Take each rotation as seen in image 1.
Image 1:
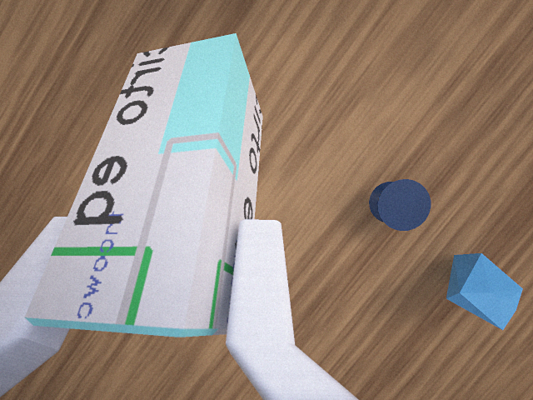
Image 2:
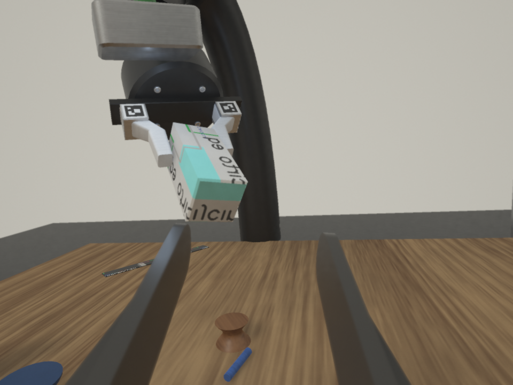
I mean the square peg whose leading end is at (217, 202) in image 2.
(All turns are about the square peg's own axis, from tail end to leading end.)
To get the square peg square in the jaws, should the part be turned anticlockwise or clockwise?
clockwise
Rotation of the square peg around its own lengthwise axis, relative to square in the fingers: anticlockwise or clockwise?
anticlockwise
